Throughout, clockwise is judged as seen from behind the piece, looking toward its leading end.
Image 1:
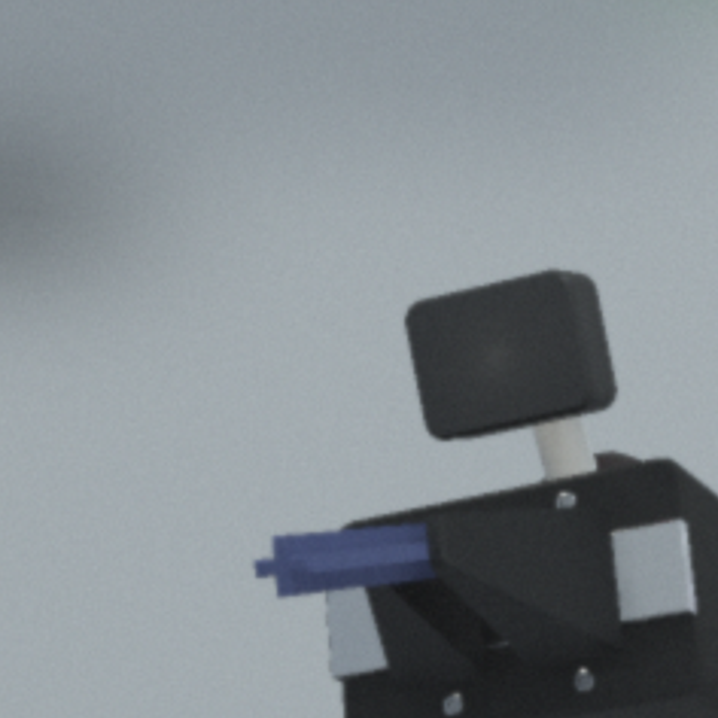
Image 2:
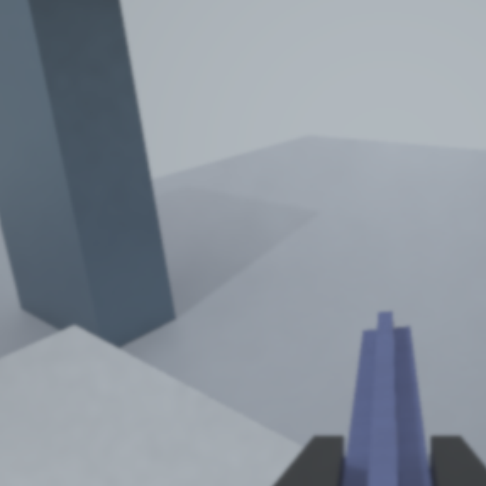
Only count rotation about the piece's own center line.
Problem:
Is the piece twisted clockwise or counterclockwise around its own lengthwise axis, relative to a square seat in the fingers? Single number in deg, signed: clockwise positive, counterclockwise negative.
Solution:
-5
